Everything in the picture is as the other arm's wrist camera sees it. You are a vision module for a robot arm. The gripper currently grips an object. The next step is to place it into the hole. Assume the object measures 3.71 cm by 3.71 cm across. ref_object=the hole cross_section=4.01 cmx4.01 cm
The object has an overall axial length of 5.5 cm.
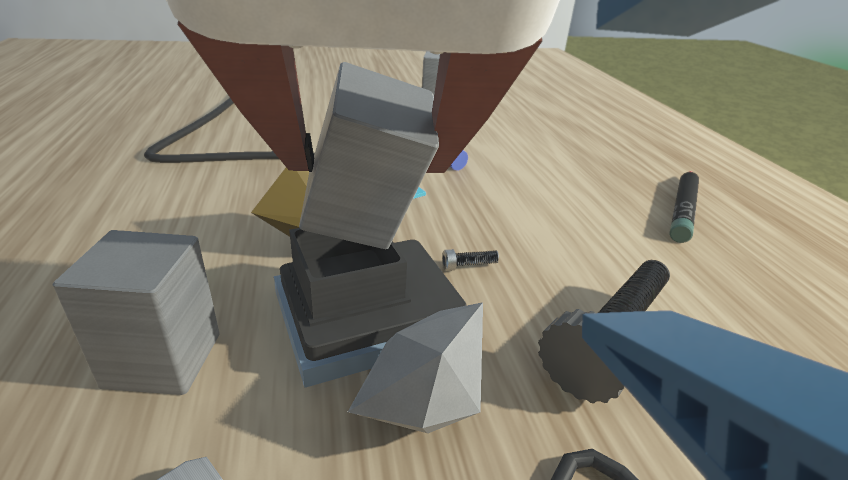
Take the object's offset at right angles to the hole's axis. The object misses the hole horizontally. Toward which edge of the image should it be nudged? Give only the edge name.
left
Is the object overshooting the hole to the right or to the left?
right
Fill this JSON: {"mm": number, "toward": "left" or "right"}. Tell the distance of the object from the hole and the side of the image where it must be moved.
{"mm": 1.1, "toward": "left"}
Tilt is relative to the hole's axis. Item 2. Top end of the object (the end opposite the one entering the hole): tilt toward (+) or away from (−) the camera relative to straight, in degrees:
14°
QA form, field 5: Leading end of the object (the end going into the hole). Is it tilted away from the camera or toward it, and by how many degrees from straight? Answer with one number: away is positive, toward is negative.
14°
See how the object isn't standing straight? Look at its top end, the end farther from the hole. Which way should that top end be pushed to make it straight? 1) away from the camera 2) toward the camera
1
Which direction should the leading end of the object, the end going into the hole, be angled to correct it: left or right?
right
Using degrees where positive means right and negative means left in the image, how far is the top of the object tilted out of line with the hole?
16°
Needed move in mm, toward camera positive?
-5.8 mm
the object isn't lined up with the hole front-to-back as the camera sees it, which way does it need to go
back, away from the camera
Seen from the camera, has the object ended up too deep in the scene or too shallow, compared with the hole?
Too shallow
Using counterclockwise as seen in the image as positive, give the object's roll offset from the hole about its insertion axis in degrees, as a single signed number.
-19
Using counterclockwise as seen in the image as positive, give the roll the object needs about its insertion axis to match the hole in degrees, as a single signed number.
19
